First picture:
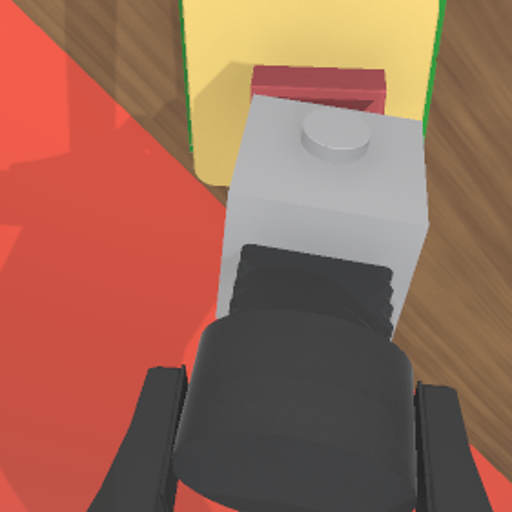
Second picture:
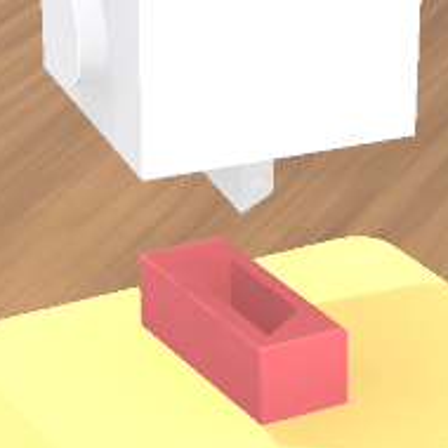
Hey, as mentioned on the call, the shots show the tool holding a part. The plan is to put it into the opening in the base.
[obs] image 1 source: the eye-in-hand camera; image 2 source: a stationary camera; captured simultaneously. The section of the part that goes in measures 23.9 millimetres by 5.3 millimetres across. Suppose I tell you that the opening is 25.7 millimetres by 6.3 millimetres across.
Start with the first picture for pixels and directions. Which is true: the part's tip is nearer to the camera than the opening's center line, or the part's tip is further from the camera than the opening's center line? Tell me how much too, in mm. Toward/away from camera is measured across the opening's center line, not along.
Nearer, 0.2 mm
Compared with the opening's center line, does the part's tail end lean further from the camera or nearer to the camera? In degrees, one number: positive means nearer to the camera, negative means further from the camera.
-0.1
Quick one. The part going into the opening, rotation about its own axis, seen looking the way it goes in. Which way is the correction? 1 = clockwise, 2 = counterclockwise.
2
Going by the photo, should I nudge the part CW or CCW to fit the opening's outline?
Nudge it 6.1° CCW.
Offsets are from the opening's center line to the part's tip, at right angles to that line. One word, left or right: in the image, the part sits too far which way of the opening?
right
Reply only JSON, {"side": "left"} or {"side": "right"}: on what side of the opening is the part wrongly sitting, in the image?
{"side": "right"}
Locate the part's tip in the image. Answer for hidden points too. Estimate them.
(327, 145)
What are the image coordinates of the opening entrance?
(317, 109)
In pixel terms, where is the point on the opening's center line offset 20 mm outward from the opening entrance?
(315, 163)
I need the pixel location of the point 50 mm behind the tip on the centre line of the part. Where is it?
(308, 329)
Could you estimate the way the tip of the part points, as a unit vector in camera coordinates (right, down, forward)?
[0.14, -0.59, 0.79]
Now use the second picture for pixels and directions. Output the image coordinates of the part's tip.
(224, 169)
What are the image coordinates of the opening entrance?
(239, 289)
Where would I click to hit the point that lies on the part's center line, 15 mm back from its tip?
(224, 46)
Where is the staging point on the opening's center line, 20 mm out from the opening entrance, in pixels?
(235, 127)
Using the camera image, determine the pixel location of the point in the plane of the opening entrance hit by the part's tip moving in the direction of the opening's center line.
(227, 282)
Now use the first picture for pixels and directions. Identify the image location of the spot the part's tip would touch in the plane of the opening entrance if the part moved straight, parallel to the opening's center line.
(327, 108)
